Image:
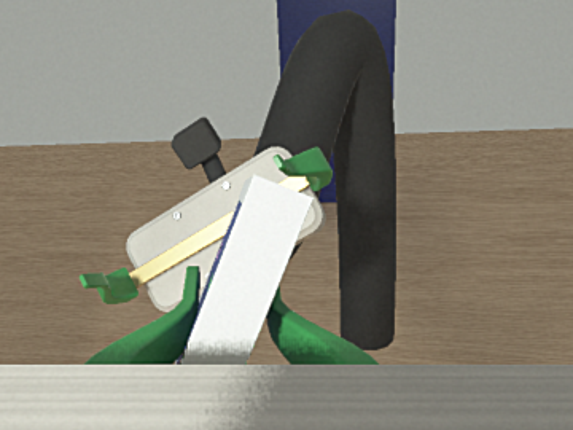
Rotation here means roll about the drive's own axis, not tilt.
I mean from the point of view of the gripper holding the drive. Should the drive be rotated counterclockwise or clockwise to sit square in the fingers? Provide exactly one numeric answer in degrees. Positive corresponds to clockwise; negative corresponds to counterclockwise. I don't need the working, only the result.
-21
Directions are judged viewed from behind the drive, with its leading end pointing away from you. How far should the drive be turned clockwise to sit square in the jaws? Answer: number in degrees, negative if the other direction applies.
-21
